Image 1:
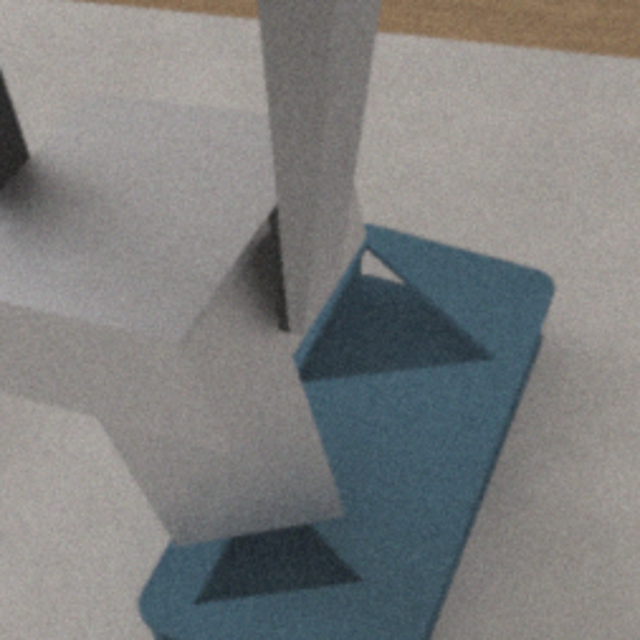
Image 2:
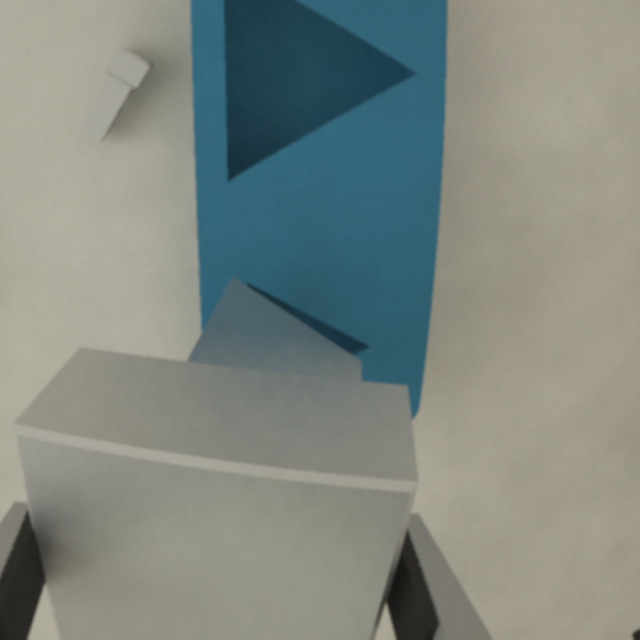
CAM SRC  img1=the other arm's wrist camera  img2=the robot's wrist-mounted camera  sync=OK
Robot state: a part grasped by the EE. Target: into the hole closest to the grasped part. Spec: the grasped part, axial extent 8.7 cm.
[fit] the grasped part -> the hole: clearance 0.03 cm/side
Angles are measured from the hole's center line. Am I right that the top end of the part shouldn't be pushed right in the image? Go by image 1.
No
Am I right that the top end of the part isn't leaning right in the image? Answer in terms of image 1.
Yes
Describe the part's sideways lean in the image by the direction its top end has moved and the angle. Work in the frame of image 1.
Left, 10°
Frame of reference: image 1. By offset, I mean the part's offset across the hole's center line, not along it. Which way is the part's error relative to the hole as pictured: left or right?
Left
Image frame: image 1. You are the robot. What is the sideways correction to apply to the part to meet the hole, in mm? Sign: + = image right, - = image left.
+1.3 mm
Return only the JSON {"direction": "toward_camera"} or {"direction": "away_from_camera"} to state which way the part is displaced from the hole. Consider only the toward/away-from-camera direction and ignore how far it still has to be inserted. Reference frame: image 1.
{"direction": "away_from_camera"}
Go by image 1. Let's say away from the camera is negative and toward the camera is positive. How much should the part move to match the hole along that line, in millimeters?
+8.4 mm
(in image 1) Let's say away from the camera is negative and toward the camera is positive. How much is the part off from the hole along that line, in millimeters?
-8.4 mm
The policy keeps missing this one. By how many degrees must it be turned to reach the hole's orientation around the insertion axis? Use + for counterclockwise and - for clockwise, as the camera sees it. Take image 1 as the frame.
3°
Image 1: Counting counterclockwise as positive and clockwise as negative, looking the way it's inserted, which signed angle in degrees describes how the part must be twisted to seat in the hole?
3°
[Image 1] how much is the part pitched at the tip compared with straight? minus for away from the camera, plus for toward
+5°
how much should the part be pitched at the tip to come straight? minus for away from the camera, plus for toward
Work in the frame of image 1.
-5°
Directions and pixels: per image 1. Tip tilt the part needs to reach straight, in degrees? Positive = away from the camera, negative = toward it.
+5°
